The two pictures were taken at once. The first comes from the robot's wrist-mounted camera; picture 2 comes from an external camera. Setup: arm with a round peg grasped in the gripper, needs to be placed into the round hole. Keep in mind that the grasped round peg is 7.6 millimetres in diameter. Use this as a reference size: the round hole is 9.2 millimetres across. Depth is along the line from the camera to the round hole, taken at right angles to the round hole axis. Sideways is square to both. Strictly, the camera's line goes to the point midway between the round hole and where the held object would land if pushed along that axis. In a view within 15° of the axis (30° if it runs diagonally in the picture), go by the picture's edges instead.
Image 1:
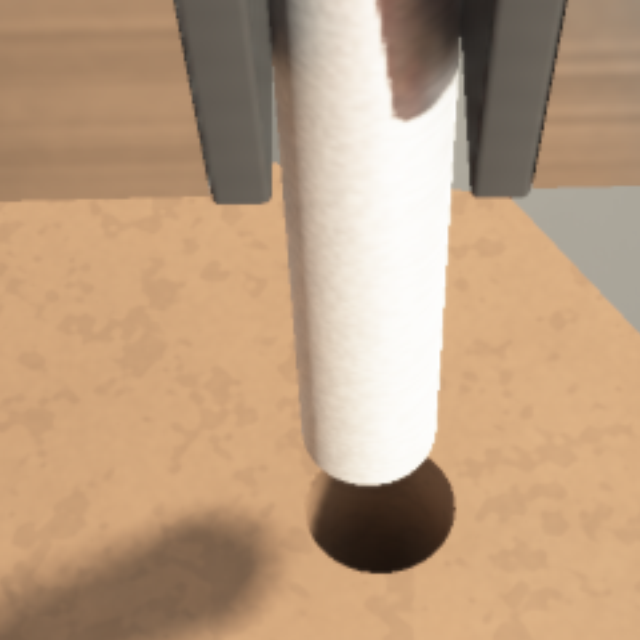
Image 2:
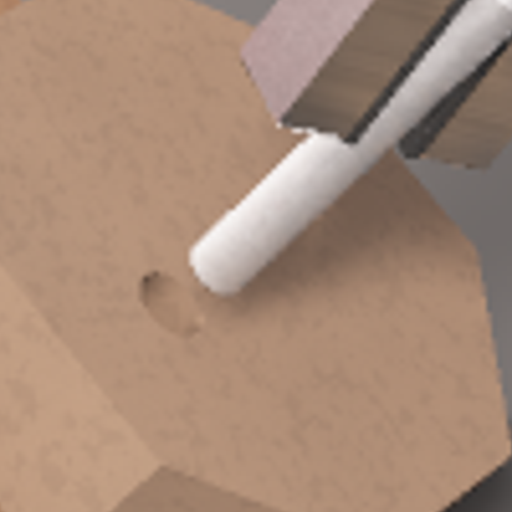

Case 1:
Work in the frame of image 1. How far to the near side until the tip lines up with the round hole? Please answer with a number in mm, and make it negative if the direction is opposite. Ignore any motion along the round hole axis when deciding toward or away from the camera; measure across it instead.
0
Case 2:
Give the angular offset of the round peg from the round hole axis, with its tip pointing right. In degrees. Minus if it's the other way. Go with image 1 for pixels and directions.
0
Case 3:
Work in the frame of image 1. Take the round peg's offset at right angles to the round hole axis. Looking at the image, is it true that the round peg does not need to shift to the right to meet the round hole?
No
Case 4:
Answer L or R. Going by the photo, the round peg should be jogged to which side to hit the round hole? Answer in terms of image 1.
R
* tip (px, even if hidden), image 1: [368, 436]
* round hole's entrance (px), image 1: [379, 506]
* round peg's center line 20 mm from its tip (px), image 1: [366, 207]
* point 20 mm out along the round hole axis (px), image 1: [380, 312]
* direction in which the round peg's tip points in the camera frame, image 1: [0.01, 0.53, 0.85]
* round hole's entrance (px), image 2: [170, 304]
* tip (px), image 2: [211, 273]
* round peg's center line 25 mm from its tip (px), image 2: [337, 154]
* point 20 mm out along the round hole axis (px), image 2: [269, 210]
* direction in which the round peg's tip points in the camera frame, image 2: [-0.57, 0.63, 0.52]
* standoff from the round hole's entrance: 7 mm
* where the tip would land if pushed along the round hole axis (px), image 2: [175, 308]
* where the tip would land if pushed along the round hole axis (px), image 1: [369, 499]
